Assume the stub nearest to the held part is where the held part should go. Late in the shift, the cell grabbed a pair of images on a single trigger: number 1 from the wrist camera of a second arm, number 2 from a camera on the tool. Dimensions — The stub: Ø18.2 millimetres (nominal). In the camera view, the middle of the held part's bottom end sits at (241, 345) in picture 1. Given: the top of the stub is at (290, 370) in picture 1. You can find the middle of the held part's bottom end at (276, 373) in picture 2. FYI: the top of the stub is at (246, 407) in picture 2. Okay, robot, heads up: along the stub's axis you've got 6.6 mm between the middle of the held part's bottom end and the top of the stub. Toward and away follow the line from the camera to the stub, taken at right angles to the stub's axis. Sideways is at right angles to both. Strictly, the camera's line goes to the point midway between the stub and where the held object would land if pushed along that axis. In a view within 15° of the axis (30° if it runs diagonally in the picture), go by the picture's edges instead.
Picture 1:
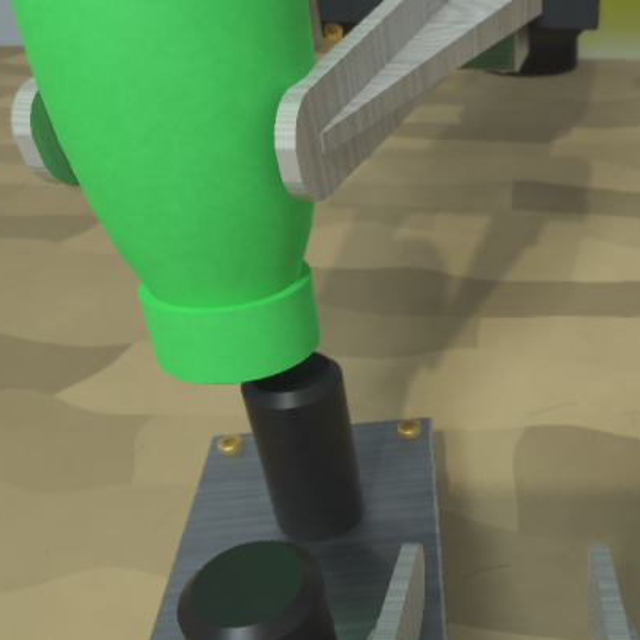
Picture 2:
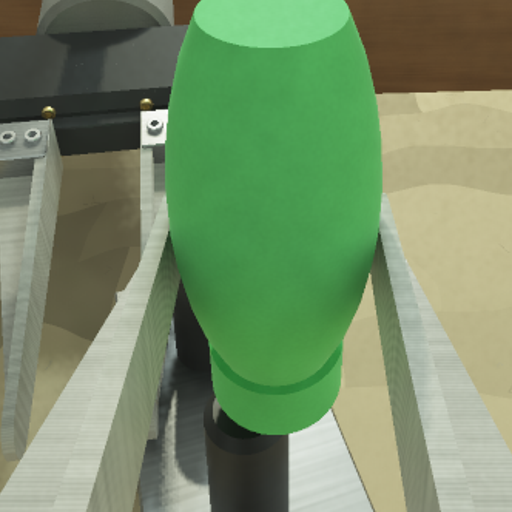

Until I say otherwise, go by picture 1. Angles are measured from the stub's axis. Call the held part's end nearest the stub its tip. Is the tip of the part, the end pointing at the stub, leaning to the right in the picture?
No
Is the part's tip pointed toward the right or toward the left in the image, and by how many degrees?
Toward the left, 2°
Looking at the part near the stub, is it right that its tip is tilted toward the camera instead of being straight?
Yes
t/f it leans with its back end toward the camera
false
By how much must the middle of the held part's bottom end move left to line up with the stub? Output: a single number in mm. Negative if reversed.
-7.2
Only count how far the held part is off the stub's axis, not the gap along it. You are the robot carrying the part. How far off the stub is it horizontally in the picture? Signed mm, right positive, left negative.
-7.2 mm
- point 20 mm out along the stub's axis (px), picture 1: (268, 270)
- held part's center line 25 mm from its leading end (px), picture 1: (211, 205)
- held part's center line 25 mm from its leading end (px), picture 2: (275, 290)
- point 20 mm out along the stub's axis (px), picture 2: (243, 338)
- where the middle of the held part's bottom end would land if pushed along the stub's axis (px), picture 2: (277, 394)
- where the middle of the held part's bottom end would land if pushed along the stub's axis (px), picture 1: (249, 376)
